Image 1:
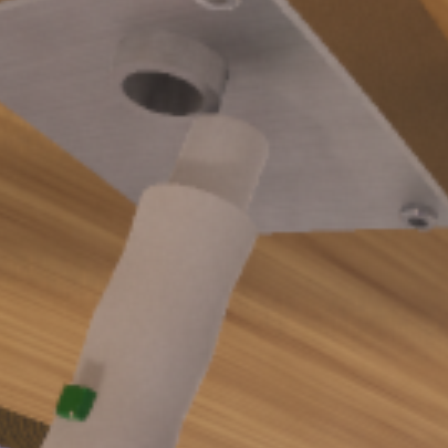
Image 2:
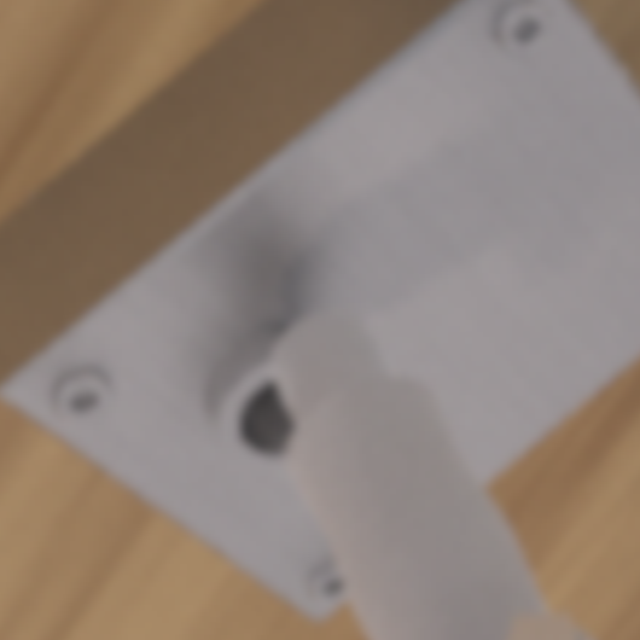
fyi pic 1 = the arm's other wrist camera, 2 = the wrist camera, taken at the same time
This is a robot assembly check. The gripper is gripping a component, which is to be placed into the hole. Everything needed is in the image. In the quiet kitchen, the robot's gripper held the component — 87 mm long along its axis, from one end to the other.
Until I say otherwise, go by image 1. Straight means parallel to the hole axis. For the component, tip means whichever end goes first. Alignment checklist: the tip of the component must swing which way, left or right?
left
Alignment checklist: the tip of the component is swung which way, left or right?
right
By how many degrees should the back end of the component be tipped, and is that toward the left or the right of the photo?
6°, toward the right.
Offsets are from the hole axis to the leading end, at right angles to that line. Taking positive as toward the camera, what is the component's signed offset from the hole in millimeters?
-1.5 mm
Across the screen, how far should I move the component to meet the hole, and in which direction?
9.5 mm to the left
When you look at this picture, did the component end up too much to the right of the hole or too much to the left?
right
